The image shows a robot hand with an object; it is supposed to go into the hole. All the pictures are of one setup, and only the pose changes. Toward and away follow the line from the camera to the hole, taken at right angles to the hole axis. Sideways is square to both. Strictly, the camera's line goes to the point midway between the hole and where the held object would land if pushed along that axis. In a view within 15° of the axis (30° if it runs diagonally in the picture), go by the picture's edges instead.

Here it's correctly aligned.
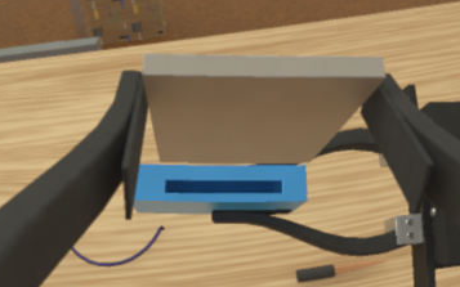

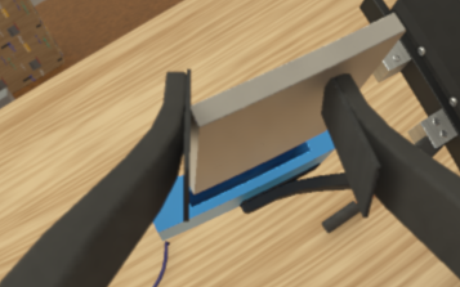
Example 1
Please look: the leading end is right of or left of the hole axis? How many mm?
right, 0.3 mm
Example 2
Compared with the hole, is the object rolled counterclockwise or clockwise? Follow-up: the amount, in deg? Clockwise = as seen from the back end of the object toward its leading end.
0°
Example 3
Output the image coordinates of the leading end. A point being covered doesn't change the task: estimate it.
(258, 156)

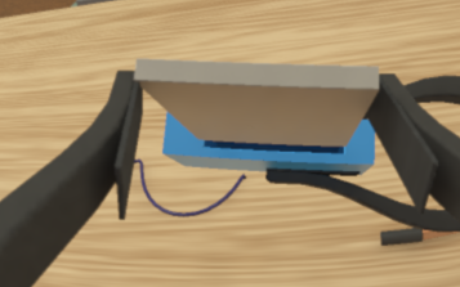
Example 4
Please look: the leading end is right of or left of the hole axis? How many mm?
0.0 mm
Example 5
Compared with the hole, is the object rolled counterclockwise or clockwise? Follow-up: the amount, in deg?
0°
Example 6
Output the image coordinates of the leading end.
(272, 136)

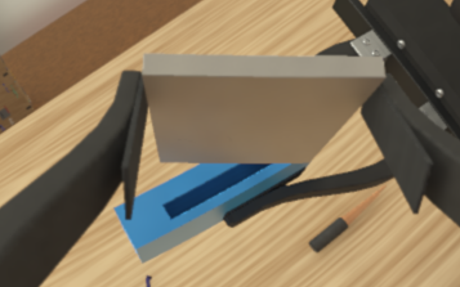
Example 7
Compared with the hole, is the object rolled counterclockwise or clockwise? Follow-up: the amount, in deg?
clockwise, 30°
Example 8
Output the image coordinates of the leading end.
(235, 156)

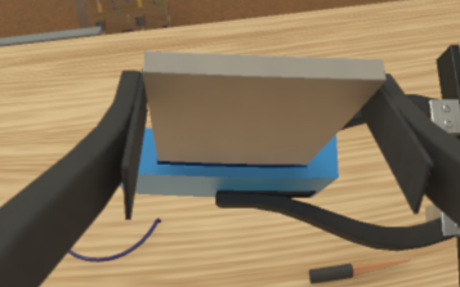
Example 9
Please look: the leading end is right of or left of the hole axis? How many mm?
0.0 mm
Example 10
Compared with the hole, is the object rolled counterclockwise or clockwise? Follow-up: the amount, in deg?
0°
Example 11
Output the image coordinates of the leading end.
(233, 156)

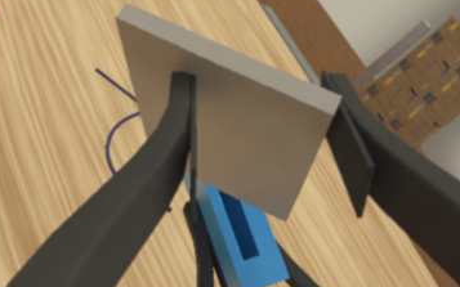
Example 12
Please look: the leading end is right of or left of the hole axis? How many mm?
left, 4.0 mm
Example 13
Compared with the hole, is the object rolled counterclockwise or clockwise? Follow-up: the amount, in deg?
counterclockwise, 42°
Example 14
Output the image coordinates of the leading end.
(220, 182)

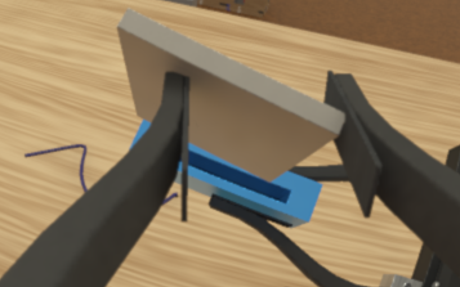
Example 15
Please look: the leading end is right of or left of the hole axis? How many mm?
left, 11.3 mm
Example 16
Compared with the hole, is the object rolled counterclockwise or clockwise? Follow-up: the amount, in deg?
clockwise, 4°
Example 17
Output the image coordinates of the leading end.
(206, 143)

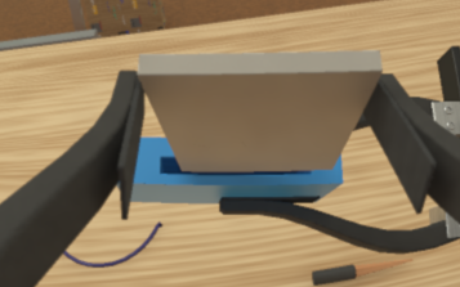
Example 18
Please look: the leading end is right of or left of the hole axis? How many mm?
right, 7.7 mm
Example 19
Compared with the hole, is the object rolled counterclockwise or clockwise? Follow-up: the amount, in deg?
clockwise, 1°
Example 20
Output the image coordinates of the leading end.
(257, 164)
